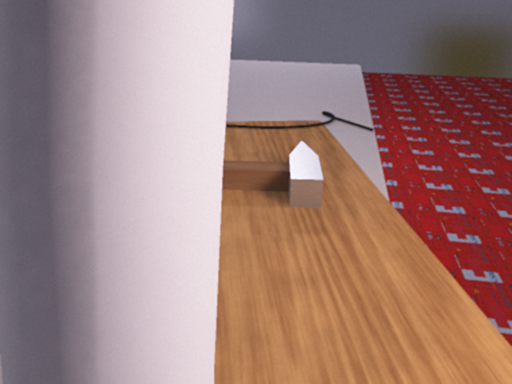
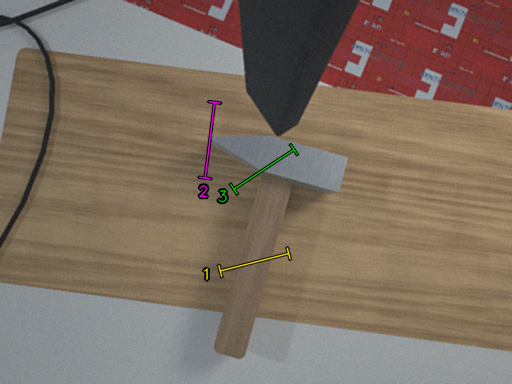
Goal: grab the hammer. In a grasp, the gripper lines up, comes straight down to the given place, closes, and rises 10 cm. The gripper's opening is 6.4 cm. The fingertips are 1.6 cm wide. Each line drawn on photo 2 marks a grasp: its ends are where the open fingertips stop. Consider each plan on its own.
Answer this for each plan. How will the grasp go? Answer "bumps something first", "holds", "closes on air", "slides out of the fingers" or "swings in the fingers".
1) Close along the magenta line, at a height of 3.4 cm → closes on air
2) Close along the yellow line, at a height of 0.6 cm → swings in the fingers
